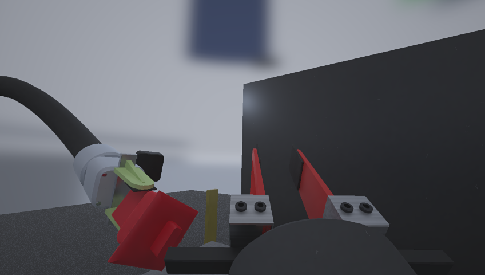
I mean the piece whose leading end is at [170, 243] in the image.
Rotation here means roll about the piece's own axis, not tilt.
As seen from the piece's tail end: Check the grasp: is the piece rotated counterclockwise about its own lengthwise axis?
yes

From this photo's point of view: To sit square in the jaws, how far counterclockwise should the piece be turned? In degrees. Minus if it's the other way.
+29

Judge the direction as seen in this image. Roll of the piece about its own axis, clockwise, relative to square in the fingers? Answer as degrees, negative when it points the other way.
+29

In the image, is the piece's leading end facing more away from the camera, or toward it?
toward

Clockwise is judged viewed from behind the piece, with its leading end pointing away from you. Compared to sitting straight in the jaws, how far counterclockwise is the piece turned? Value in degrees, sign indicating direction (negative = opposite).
+29
